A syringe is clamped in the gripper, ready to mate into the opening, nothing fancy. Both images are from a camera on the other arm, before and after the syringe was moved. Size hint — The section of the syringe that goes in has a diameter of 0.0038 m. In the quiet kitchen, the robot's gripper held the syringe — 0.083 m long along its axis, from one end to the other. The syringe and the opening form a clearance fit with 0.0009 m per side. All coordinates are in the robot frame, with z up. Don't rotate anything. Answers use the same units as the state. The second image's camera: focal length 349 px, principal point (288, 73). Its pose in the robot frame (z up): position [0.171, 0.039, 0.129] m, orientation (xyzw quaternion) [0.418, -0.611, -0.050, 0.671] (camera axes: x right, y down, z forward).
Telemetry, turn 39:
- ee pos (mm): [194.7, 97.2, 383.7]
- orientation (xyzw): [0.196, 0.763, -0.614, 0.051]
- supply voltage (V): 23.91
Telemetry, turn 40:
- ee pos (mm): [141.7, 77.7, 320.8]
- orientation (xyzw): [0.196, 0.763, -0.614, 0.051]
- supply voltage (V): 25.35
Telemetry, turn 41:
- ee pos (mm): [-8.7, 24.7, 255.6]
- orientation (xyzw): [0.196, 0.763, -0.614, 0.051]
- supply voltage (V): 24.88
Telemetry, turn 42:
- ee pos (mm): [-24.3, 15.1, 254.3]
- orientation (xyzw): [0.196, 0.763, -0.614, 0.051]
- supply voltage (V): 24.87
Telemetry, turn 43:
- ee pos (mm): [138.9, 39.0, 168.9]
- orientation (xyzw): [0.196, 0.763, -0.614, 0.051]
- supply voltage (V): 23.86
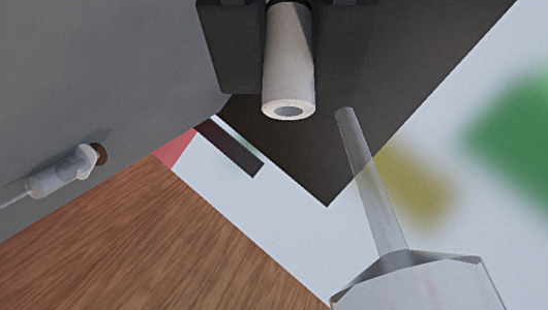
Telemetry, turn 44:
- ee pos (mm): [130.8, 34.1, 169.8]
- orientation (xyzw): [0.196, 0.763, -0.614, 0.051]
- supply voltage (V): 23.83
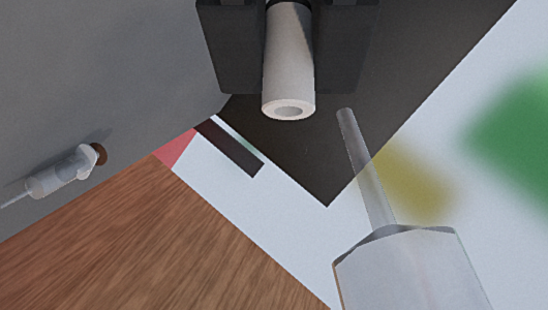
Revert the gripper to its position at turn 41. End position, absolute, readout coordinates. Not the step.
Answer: [-8.7, 24.7, 255.6]
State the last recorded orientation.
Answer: [0.196, 0.763, -0.614, 0.051]
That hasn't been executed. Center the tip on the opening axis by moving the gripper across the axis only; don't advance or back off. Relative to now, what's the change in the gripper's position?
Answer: [-3.7, 5.9, -7.9]
